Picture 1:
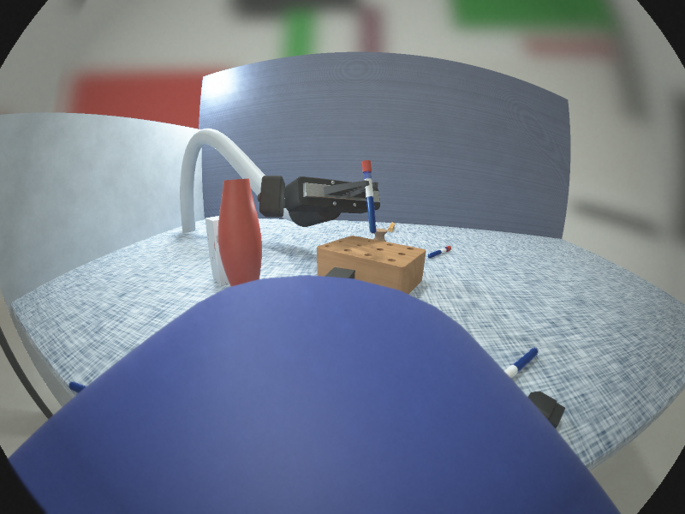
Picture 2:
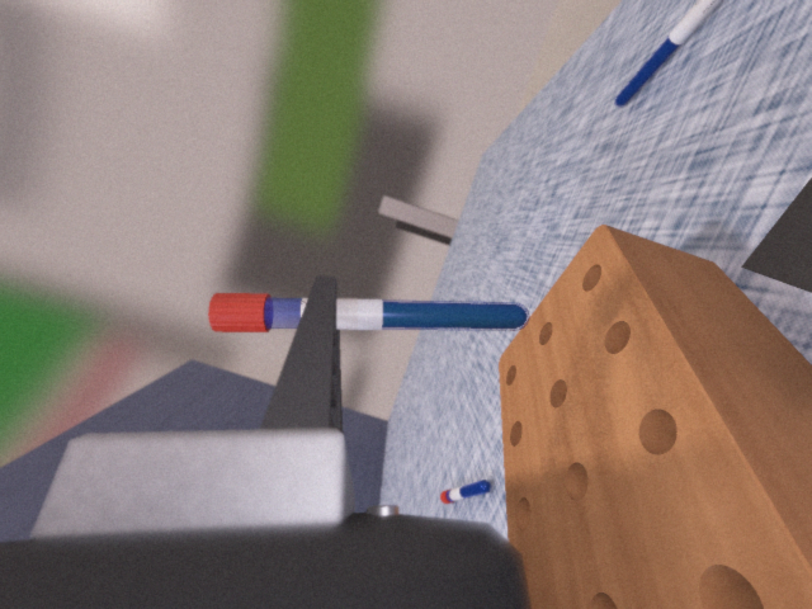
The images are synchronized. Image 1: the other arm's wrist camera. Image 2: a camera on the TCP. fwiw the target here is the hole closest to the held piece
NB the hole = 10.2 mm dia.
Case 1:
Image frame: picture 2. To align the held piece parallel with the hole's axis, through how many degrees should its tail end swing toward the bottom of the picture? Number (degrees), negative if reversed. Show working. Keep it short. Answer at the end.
Tip at [527, 316]
50 mm back along its center line: [362, 314]
If it were straight, that would be at [371, 264]
The difference has a component of 48.4 px toward the bottom of the picture
At about 3.4 px/mm, that's 48.4 / 3.4 = 14.2 mm
Its tail end leans asin(14.2 / 50) = 16° that way, so its tip points toward the top of the picture
So: -16

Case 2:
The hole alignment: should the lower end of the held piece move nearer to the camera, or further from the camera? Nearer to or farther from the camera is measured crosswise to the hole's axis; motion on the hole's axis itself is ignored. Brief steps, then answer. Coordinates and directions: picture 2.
Picture 2: tip at [527, 316], hole at [616, 337]
Picture 1: tip at [373, 234], hole at [368, 255]
Let g be the gap along the axis, d the offset away from picture 2's camera, and s the offset downward in picture 2
s ≈ 2.5 mm
In picture 2 it looks 23.3 mm out along the axis: 0.83 g + 0.56 d - 0.01 s = 23.3
In picture 1 it looks 4.1 mm across the axis (right is positive): 0.99 d - 0.11 s = 4.1
Solving: g = 25.1 mm, d = 4.4 mm
So: Nearer

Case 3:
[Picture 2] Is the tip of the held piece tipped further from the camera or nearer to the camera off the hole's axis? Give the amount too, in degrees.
Further, 6 deg

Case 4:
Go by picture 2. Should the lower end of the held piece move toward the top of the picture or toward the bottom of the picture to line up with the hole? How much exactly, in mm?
Up, 2.5 mm

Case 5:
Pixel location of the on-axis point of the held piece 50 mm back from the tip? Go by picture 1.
[369, 192]

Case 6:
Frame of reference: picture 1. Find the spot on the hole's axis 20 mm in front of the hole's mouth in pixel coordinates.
[369, 238]

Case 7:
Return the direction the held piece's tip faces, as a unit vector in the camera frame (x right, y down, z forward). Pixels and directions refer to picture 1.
[0.08, 1.00, 0.03]

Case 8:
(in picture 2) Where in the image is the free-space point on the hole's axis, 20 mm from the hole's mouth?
[553, 316]

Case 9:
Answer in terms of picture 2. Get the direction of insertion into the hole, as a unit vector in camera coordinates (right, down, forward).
[0.95, 0.31, 0.04]

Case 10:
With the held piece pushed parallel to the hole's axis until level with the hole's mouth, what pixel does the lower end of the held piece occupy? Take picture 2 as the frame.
[604, 342]

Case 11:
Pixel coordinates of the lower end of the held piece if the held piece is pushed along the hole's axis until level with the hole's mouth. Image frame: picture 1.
[372, 254]

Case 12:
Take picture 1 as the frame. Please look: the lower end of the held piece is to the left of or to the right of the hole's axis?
Right

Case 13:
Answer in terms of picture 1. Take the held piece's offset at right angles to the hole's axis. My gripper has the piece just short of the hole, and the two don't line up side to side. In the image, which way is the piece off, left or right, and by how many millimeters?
Right, 4.1 mm
